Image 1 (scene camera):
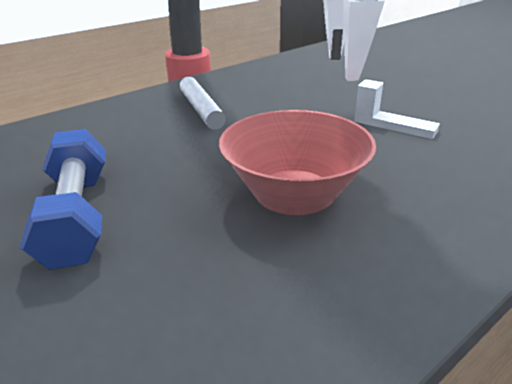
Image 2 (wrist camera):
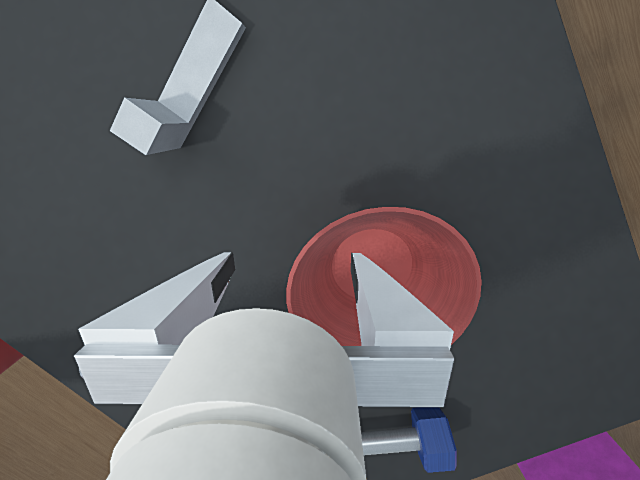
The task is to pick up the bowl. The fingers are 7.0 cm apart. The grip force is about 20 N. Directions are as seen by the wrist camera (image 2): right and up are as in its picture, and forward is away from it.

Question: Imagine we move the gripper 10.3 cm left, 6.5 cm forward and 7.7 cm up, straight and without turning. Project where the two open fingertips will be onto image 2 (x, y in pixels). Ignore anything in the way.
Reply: [131, 162] and [216, 162]

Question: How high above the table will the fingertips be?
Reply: 2.7 cm

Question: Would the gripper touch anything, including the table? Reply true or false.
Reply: false
